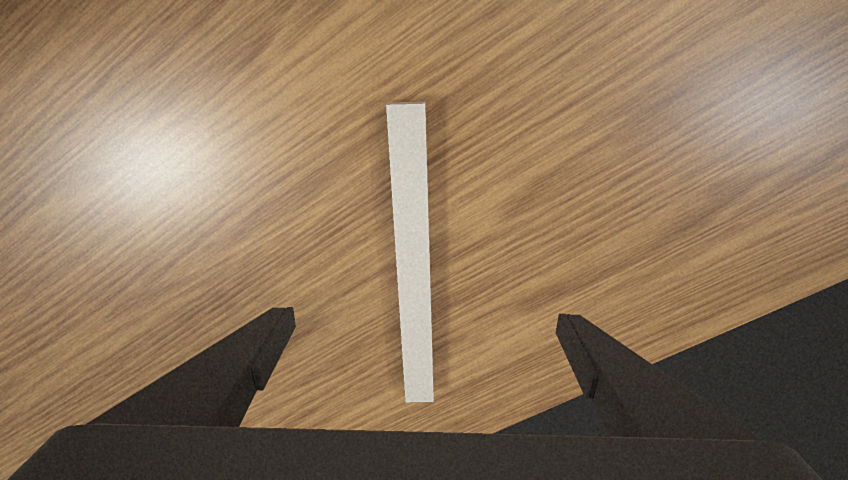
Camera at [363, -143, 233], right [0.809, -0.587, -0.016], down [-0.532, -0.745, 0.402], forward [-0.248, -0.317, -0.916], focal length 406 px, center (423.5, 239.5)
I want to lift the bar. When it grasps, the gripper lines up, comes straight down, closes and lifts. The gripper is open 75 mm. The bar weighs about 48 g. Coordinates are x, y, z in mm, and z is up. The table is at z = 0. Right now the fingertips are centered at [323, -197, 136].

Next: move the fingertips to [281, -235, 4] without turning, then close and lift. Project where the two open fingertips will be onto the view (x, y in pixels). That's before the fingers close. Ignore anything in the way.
[351, 269] and [468, 272]

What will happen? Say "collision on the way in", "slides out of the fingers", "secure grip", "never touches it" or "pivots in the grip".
secure grip
